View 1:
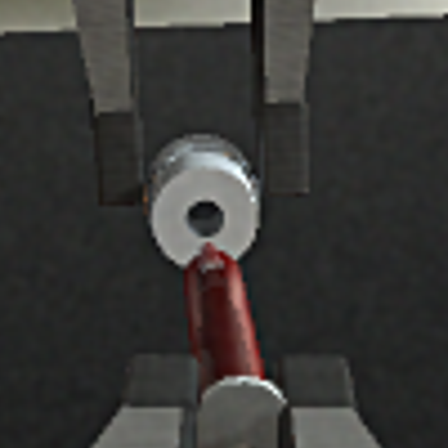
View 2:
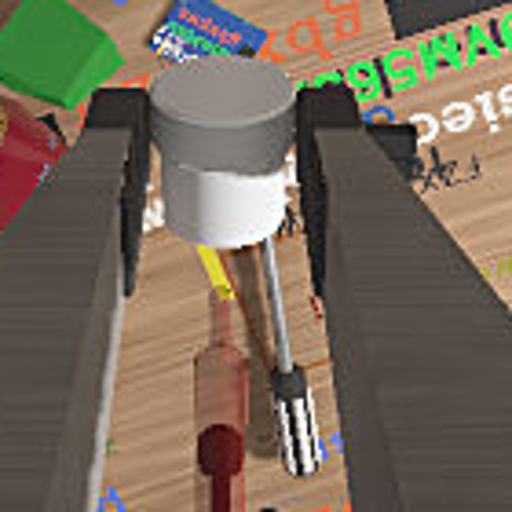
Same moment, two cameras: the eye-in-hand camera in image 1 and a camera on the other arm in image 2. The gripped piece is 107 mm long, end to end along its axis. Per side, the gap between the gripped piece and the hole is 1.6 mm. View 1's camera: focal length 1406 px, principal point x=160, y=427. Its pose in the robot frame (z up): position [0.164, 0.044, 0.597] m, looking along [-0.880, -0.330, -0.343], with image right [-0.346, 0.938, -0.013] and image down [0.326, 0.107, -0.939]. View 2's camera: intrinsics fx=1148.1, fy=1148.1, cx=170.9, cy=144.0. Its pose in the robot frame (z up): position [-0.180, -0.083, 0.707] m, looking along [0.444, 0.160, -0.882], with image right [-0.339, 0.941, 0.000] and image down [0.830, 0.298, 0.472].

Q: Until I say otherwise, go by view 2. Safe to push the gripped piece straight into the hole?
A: No. Shift the gripped piece 1.4 mm toward the viewer. Then guide it straight in.
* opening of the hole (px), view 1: x=205, y=219
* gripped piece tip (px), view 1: x=207, y=251
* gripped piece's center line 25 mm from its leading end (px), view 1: x=214, y=293
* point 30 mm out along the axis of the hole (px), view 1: x=212, y=262
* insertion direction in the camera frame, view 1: [-0.01, -0.39, 0.92]
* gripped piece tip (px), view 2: x=220, y=291
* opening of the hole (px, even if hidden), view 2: x=222, y=212
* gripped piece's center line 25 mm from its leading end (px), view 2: x=220, y=397
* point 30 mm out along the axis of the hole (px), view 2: x=221, y=349
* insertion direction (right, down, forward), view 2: [-0.02, -0.86, -0.51]
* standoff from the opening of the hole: 17.9 mm
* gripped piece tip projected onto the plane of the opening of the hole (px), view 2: x=220, y=207
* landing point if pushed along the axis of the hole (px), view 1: x=203, y=226
